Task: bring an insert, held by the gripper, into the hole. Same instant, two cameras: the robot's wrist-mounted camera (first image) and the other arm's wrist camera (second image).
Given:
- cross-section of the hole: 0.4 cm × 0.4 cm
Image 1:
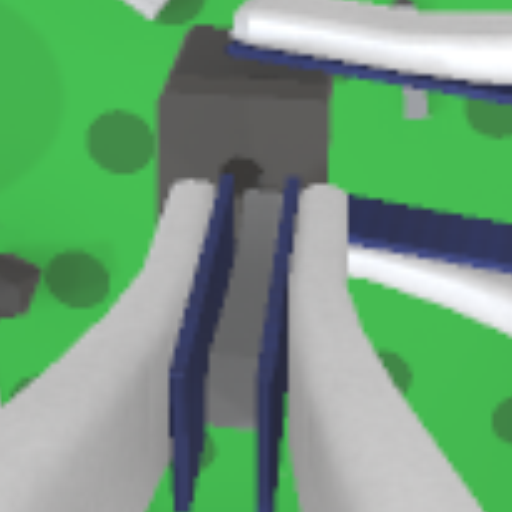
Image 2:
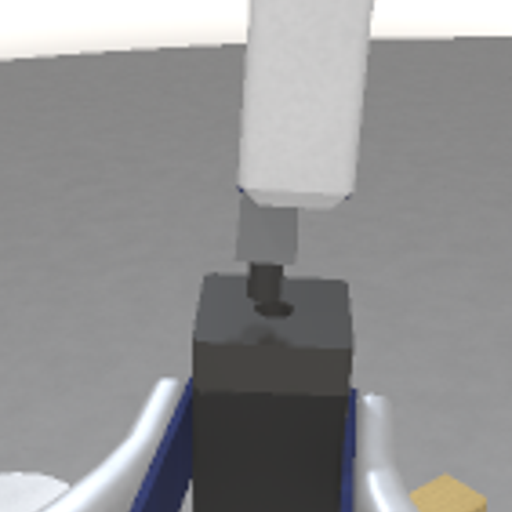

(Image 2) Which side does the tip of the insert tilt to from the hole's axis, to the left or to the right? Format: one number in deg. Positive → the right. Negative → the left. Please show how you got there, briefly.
Tip at [264, 295]
10 mm back along its center line: [269, 205]
If it were straight, that would be at [268, 205]
The difference has a component of 0.9 px to the right
At about 9.97 px/mm, that's 0.9 / 9.97 = 0.1 mm
Its rear end leans asin(0.1 / 10) = 1° that way, so its tip points to the left
=> -1

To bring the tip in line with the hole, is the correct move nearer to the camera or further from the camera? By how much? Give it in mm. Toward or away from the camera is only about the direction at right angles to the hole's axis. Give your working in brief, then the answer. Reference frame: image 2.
Image 2: tip at [264, 295], hole at [274, 308]
Image 1: tip at [269, 202], hole at [241, 177]
Let g be the gap along the axis, d the offset away from image 2's camera, and s the offset to the right in image 2
s ≈ -1.2 mm
In image 2 it looks 1.3 mm out along the axis: 0.89 g + 0.45 d = 1.3
In image 1 it looks 3.1 mm across the axis (right is positive): -0.99 d - 0.17 s = 3.1
Solving: g = 2.9 mm, d = -2.9 mm
=> Further, 2.9 mm
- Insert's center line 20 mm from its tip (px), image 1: [253, 295]
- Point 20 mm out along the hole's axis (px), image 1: [223, 267]
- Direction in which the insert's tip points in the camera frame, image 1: [-0.04, -0.31, 0.95]
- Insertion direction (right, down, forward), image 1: [-0.05, -0.32, 0.95]
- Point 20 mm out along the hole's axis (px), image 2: [285, 130]
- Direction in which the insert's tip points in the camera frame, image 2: [-0.11, 0.90, 0.43]
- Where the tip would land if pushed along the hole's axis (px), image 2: [263, 320]
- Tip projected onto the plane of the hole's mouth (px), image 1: [271, 190]
